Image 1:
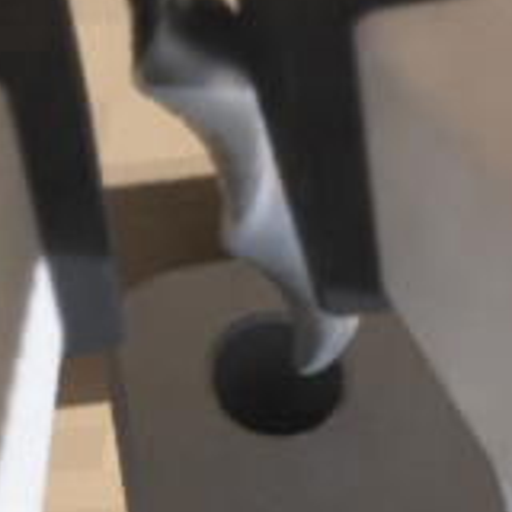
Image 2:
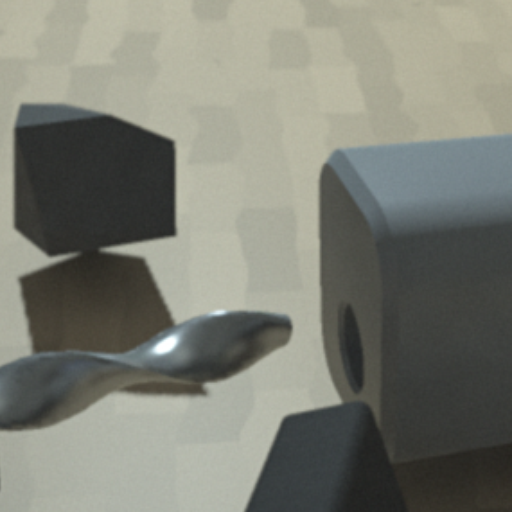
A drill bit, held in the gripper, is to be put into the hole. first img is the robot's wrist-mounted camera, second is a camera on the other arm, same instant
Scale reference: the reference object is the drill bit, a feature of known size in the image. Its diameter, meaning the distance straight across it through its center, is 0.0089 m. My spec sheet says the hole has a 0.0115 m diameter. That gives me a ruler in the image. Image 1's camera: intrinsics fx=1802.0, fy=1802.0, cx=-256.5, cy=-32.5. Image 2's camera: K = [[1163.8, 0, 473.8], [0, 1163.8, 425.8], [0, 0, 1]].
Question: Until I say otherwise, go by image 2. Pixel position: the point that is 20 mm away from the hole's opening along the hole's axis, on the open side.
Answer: [199, 368]

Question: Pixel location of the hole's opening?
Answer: [350, 346]

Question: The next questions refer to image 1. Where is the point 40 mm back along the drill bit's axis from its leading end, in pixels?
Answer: [192, 62]

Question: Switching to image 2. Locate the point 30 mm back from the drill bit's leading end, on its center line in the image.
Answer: [54, 387]

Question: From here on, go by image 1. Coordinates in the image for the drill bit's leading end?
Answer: [327, 332]

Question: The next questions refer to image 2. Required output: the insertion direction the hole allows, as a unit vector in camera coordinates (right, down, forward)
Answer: [0.93, -0.16, 0.32]

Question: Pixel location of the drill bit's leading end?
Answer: [282, 330]

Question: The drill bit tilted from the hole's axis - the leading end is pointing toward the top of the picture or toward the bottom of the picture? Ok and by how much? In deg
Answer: up, 6 degrees

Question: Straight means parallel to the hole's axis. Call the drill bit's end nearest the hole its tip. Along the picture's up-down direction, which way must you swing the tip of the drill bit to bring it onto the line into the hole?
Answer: Downward

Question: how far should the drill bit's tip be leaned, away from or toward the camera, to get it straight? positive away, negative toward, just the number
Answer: -10°

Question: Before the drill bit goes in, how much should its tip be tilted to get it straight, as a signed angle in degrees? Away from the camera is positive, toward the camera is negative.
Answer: -10°

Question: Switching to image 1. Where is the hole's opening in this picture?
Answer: [276, 373]

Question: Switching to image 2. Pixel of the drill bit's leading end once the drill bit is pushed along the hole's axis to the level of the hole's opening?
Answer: [341, 322]

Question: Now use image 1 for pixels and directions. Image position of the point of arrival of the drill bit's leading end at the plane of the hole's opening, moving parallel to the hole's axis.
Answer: [330, 379]

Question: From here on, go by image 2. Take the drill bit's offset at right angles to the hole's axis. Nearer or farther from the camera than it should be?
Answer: farther

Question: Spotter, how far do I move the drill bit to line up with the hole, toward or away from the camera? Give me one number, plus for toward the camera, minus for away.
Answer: +3.1 mm

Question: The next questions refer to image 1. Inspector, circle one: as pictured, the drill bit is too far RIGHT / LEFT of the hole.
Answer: Right
